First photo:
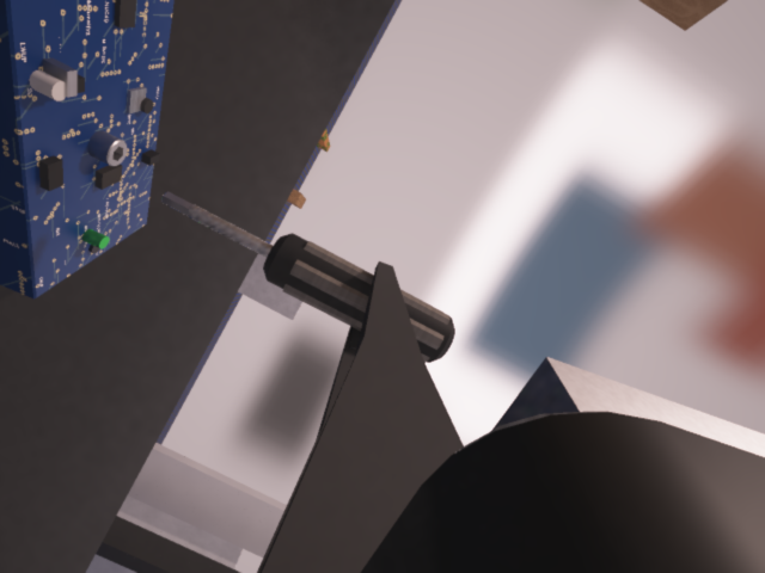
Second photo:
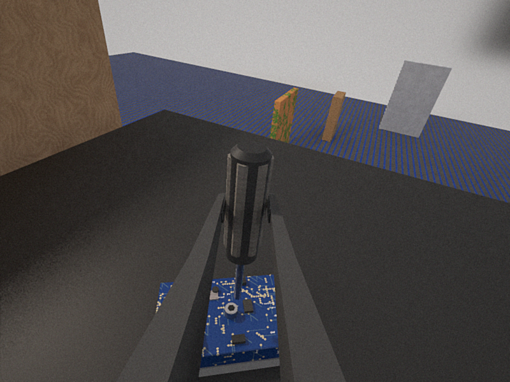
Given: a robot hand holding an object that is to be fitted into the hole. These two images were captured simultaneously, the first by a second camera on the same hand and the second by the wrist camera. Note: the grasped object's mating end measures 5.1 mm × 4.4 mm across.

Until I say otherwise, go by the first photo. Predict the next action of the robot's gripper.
Tilt the object's back end 2 degrees further from the camera, pivoting on its tip. Turn it 10 degrees anticlockwise, as seen from its back end. Shift the object 7 mm toward the top of the picture and 5 mm further from the camera. Then guide it straight in.
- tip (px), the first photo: (165, 197)
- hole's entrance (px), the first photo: (118, 153)
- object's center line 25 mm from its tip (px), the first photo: (230, 231)
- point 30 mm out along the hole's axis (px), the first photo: (198, 193)
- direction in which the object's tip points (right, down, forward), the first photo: [-0.88, -0.46, -0.11]
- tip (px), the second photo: (237, 297)
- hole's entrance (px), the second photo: (231, 307)
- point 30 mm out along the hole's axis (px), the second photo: (233, 281)
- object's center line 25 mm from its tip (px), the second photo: (239, 273)
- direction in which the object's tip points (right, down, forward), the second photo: [-0.10, 0.83, 0.55]
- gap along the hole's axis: 23 mm
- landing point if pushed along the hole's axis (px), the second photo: (235, 316)
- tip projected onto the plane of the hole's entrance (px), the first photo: (101, 166)
